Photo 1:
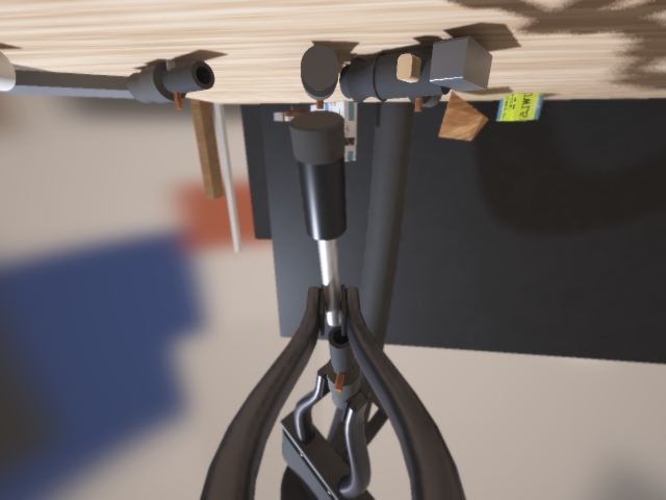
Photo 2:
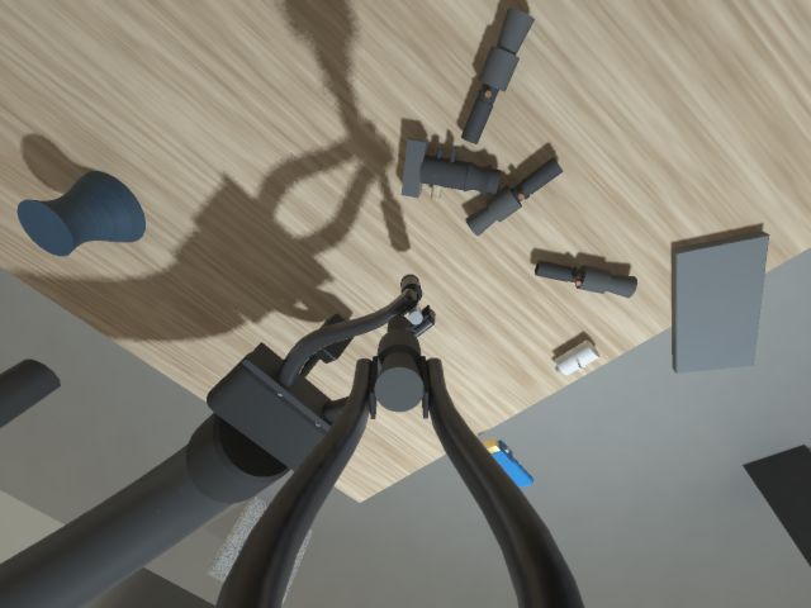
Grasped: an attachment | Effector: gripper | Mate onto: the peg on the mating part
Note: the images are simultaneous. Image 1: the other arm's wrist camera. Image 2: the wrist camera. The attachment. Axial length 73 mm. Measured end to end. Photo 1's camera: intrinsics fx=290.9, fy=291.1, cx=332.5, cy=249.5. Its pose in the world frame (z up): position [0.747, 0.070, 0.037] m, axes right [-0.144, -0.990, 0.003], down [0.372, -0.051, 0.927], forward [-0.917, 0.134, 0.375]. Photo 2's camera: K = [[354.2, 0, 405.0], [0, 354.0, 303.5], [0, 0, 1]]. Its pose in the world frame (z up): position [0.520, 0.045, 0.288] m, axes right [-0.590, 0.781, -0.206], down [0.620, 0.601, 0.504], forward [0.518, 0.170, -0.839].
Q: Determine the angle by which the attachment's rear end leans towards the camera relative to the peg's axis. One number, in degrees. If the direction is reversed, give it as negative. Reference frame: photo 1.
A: 0
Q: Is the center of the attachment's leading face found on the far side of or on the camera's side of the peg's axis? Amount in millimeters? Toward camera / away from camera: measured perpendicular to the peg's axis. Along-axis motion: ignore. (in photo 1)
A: 10 mm to the camera's side
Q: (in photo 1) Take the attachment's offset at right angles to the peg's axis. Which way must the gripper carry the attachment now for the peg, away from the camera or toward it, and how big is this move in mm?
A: Away from the camera, 10 mm.
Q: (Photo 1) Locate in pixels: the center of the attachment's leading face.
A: (341, 336)
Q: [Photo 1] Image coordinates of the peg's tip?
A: (334, 319)
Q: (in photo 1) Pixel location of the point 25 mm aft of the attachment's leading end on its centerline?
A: (342, 360)
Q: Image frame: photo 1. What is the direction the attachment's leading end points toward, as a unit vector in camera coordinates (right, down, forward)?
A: [-0.05, -0.73, -0.68]
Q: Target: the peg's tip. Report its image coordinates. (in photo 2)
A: (415, 318)
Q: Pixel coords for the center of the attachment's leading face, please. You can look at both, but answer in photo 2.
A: (399, 326)
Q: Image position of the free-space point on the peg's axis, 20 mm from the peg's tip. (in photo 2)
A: (417, 329)
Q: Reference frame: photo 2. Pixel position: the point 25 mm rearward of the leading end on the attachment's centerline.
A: (399, 341)
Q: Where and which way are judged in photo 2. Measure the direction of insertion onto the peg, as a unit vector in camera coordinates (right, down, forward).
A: [-0.02, -0.25, 0.97]
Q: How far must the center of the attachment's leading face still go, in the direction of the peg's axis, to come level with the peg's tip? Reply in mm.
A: 0 mm
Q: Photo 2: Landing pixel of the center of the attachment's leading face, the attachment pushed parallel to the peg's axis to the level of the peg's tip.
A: (399, 325)
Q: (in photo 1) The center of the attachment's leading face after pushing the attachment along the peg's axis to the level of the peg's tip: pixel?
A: (340, 336)
